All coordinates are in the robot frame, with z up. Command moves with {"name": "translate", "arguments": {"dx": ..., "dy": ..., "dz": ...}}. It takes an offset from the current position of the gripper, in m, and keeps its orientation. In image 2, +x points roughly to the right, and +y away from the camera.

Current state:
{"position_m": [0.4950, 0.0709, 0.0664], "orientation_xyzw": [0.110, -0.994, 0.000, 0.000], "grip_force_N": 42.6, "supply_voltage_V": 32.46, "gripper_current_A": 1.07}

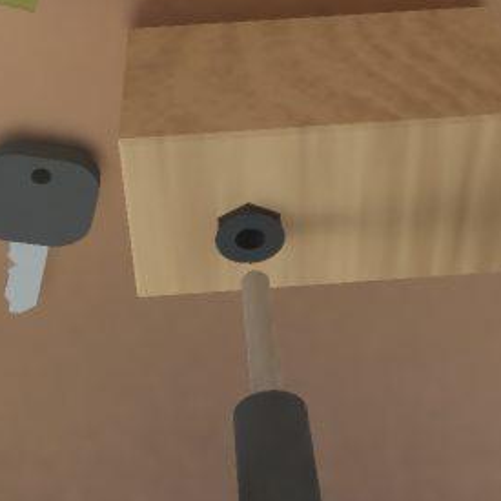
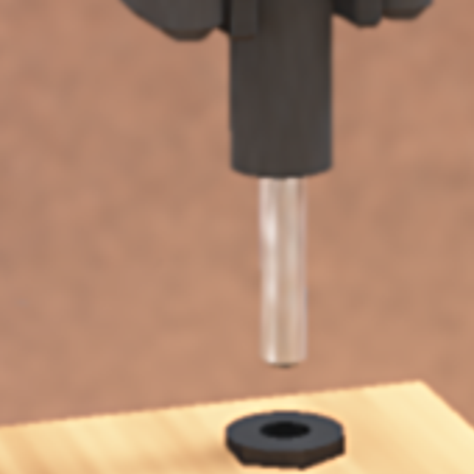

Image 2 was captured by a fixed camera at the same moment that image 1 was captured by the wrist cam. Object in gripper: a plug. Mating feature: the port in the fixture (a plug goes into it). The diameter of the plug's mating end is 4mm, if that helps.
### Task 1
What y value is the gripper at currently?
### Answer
0.0709 m

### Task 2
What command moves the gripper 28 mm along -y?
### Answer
{"name": "translate", "arguments": {"dx": 0.0000, "dy": -0.0280, "dz": 0.0000}}
